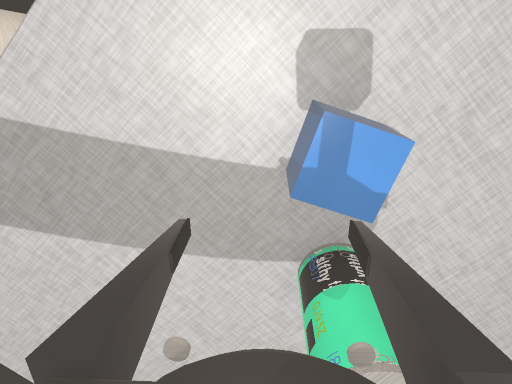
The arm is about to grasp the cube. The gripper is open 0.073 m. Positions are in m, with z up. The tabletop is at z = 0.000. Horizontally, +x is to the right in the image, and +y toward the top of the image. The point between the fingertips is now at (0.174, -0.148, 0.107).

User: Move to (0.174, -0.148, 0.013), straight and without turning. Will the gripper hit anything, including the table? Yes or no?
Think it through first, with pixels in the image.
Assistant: Path of the gripper's tip: (268, 227) to (269, 165)
Height above the table: 0.107 m to 0.013 m
After 0.052 m, a finger hits the cube at (330, 180).
Answer: Yes

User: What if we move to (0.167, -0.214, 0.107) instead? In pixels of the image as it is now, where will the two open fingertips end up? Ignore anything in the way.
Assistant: (188, 333) and (323, 337)

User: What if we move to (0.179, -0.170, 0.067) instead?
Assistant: (217, 227) and (338, 229)

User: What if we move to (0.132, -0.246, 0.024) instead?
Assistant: (173, 282) and (261, 284)

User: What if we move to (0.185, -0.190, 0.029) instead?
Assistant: (234, 226) and (334, 228)

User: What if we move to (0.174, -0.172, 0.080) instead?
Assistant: (204, 241) and (333, 243)

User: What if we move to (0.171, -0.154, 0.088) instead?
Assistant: (195, 219) and (334, 221)

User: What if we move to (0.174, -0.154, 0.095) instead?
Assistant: (197, 225) and (341, 227)

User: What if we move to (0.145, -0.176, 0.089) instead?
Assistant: (151, 255) and (283, 258)
